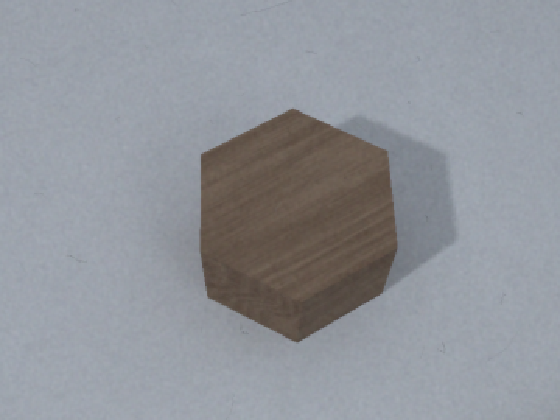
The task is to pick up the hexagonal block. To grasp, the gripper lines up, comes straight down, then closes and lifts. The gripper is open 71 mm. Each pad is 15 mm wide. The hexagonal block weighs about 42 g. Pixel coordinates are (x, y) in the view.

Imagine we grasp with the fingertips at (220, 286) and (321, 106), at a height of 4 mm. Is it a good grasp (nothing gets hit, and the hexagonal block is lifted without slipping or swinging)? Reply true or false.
false
